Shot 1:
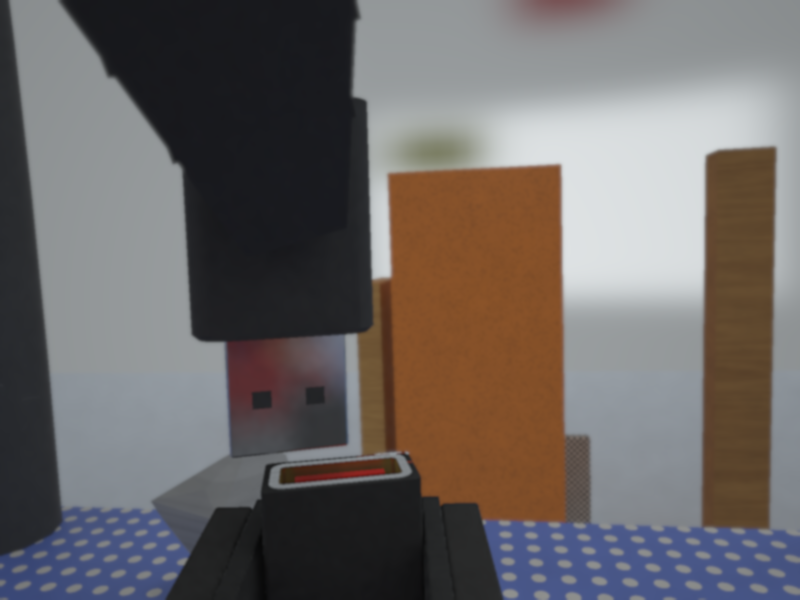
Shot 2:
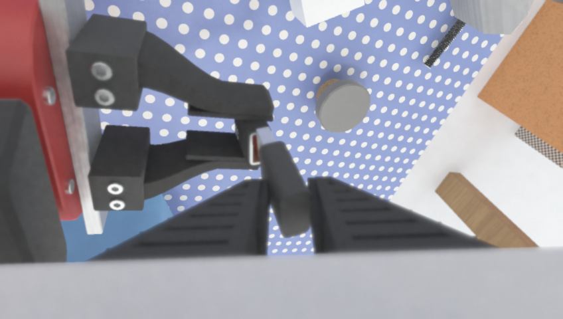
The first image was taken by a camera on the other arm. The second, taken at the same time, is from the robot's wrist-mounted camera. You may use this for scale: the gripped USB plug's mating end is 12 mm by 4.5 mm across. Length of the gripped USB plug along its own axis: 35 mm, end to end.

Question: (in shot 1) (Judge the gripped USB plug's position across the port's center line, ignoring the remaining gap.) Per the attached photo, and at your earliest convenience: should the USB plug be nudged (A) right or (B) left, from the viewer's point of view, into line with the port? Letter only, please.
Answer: A
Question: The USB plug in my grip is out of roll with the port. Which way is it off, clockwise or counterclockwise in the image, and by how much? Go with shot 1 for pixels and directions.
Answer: Counterclockwise, by 5.1°.
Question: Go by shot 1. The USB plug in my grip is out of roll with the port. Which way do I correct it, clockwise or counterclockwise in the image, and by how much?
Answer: Clockwise, by 5.1°.
